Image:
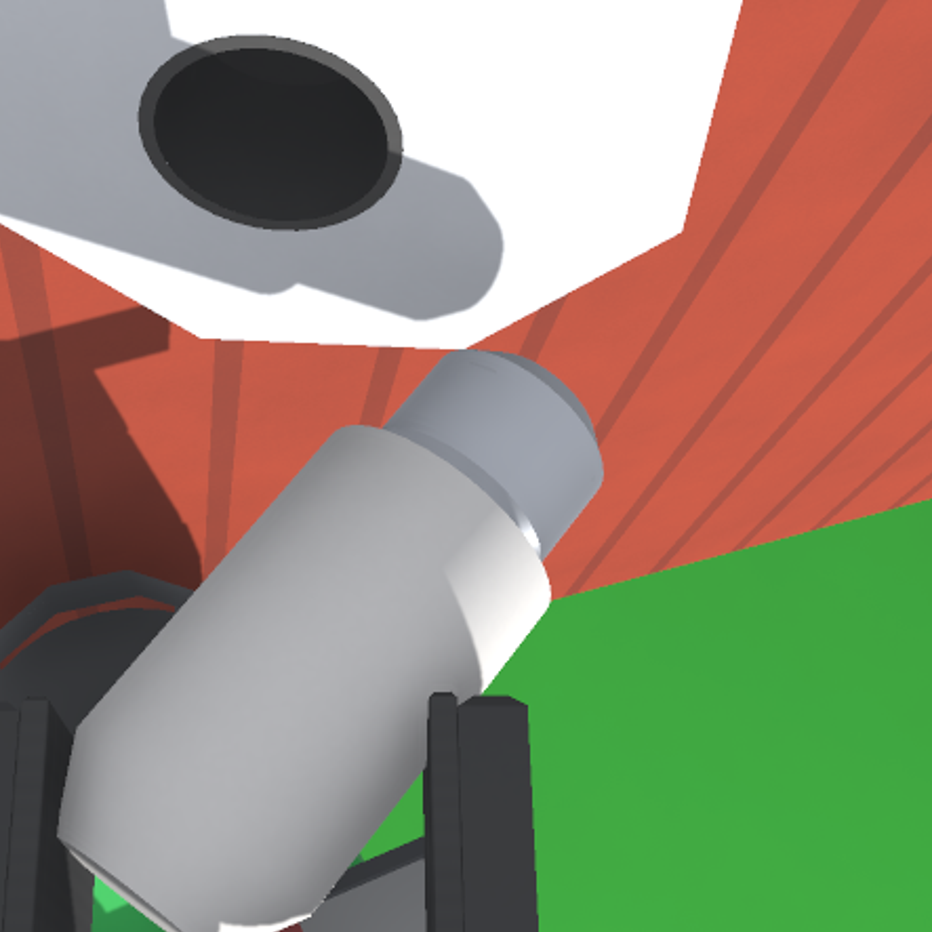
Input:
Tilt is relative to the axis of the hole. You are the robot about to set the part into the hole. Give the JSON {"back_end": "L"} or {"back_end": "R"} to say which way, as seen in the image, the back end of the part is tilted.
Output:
{"back_end": "L"}
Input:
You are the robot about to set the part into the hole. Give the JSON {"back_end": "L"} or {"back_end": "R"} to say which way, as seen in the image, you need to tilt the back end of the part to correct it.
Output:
{"back_end": "R"}
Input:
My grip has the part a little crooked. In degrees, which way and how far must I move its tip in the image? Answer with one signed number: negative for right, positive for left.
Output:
33°
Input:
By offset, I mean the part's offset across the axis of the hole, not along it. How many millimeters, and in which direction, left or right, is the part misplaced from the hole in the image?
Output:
21.9 mm, right
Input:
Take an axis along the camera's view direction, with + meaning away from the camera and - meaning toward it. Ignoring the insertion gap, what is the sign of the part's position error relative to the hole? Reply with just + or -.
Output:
+
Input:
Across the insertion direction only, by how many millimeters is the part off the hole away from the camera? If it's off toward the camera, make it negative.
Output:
+17.9 mm
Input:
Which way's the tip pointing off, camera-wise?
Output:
Toward the camera.
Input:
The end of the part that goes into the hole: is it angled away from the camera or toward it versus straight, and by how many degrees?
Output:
Toward the camera, 3°
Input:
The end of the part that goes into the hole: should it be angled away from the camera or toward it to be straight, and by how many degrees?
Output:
Away from the camera, 3°
